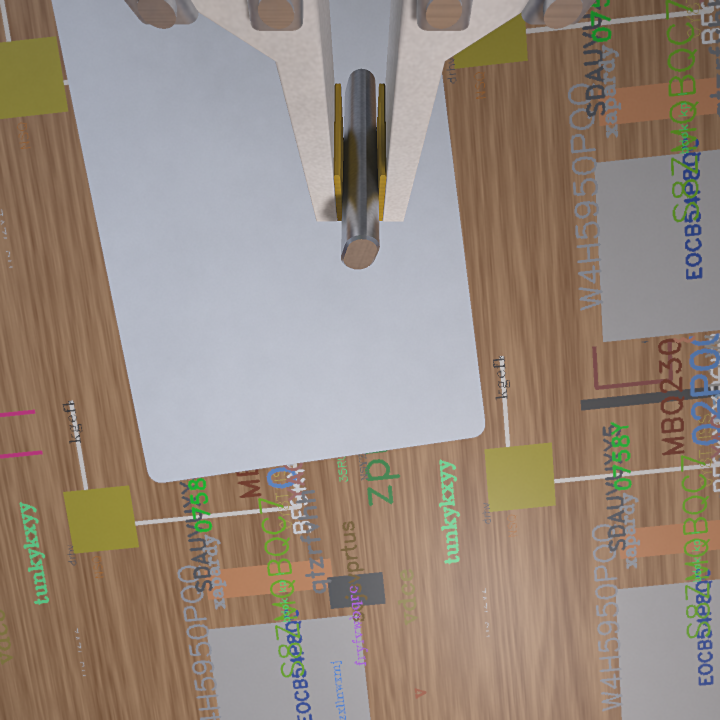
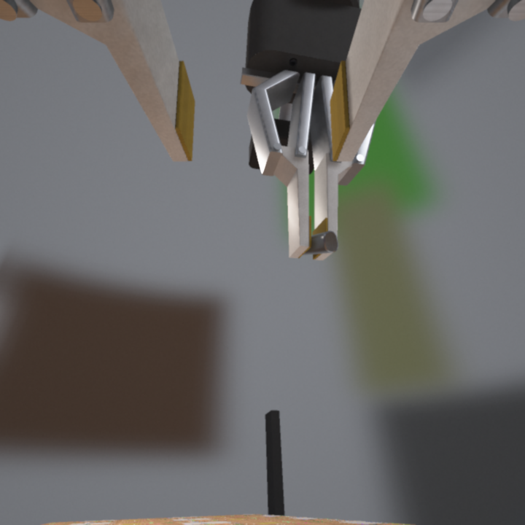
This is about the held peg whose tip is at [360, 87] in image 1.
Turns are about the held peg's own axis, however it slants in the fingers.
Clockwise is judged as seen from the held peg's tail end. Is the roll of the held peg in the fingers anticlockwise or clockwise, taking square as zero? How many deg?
15 degrees clockwise

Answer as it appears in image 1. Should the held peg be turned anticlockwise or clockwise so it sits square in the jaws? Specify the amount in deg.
15 degrees anticlockwise
